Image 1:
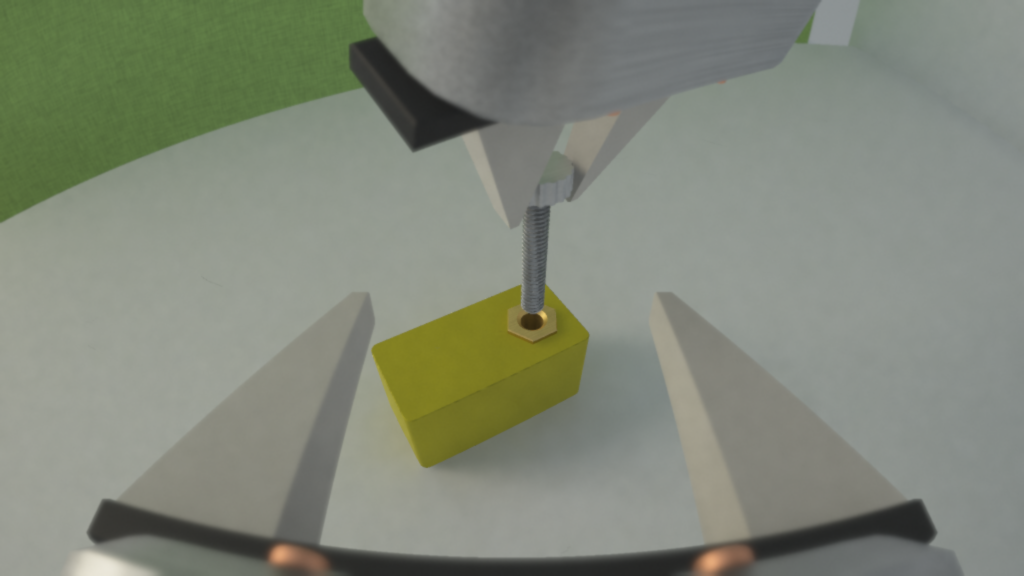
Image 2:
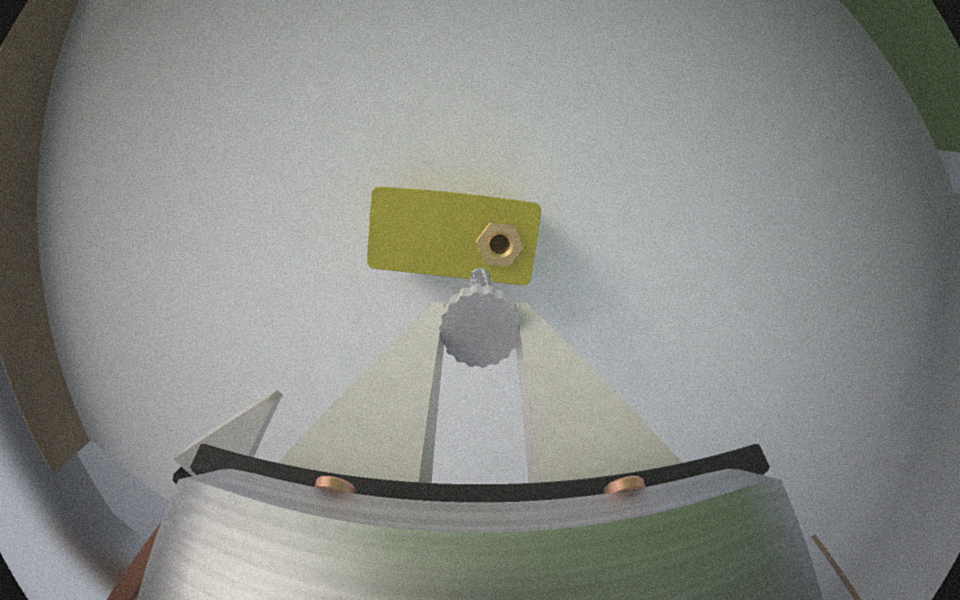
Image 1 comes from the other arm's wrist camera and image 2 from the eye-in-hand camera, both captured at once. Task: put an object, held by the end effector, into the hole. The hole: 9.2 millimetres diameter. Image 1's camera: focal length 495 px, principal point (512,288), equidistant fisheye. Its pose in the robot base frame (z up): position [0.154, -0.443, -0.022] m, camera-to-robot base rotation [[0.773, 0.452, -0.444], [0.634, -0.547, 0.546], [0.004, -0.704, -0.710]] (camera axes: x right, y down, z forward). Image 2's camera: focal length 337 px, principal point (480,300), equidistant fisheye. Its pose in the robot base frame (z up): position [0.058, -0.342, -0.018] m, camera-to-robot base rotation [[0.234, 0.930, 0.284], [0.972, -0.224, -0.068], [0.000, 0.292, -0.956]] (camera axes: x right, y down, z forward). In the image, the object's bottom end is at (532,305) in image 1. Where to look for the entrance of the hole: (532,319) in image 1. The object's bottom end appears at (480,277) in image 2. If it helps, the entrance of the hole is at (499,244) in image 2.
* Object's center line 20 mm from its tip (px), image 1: (534,262)
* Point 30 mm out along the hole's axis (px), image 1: (534,262)
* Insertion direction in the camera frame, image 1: [0.00, 0.70, 0.71]
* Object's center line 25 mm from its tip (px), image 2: (480,295)
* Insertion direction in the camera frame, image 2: [0.00, -0.29, 0.96]
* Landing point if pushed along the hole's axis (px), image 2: (480,266)
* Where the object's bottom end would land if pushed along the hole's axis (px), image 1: (530,345)
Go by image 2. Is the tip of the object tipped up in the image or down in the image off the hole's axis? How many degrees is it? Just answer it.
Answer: 0°
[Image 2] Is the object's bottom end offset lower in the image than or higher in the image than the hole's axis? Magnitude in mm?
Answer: 10 mm lower
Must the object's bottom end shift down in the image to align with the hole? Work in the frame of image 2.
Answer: No
